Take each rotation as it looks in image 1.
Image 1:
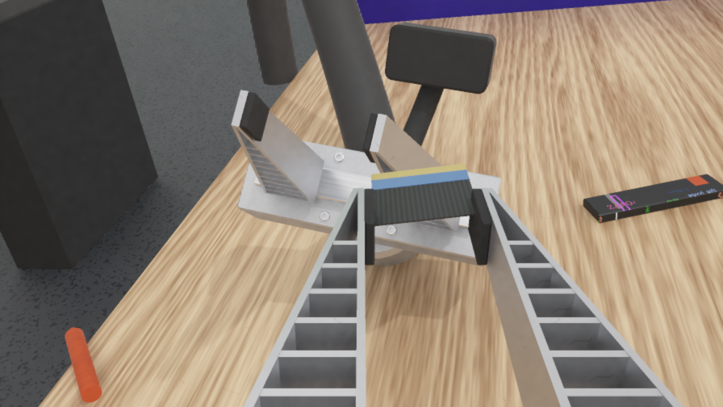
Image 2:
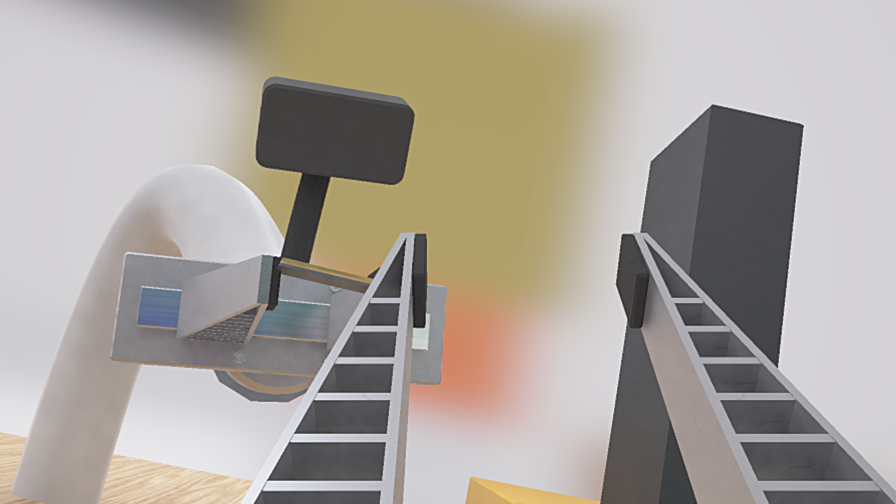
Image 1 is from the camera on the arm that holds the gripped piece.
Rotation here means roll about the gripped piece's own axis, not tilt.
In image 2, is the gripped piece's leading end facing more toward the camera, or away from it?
toward
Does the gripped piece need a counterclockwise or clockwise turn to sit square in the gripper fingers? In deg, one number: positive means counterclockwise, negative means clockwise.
-7
